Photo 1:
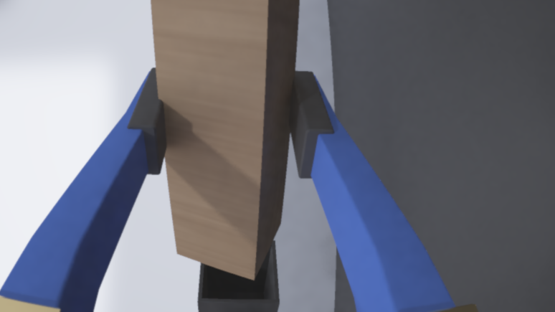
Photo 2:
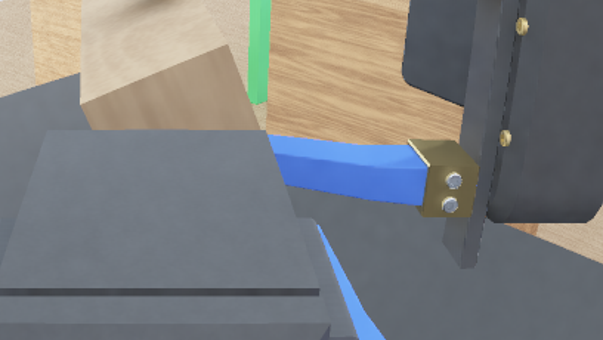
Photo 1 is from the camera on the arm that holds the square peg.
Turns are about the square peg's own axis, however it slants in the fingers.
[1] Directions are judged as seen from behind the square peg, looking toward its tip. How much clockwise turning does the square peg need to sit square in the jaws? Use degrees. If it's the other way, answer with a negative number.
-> -22
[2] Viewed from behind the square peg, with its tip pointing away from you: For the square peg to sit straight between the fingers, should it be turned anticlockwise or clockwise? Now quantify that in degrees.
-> 22° anticlockwise
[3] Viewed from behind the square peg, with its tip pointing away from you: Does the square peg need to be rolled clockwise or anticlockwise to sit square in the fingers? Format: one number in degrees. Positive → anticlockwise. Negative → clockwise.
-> 22
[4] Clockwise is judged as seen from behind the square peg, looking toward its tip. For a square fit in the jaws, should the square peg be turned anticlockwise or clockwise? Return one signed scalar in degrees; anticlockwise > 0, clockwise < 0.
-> 22
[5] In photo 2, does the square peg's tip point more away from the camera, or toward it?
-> toward
